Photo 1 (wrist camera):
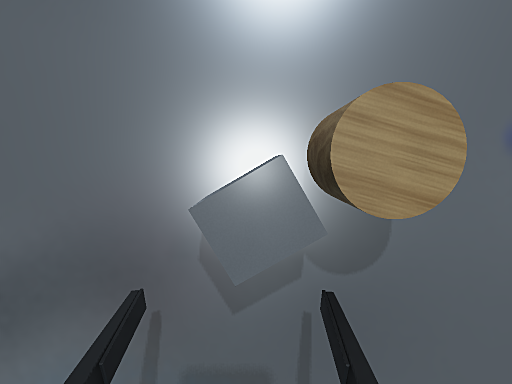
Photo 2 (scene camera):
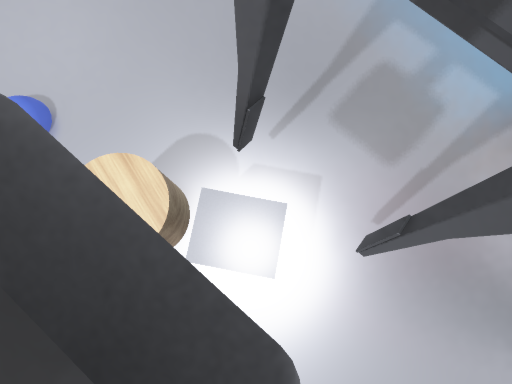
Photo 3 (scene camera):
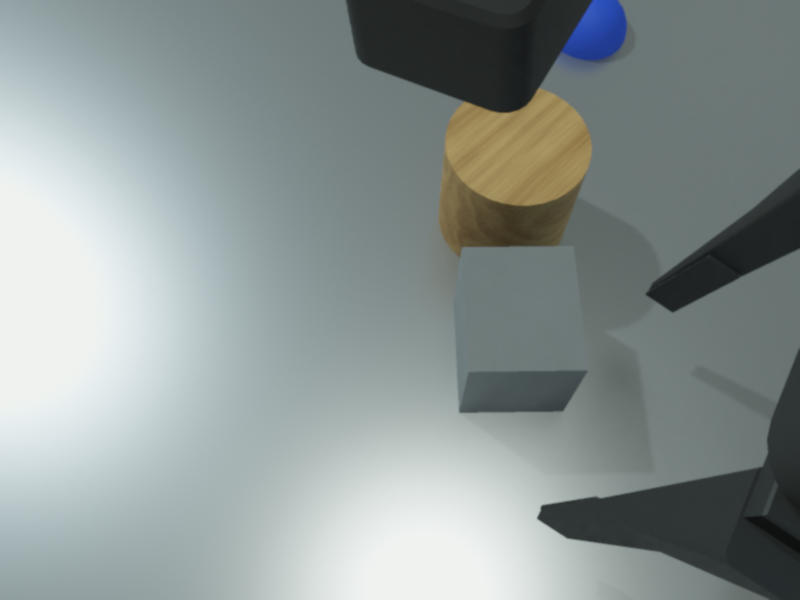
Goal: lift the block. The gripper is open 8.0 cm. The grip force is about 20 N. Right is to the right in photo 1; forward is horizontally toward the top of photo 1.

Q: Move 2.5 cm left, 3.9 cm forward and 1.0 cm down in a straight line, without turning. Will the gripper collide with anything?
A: Yes
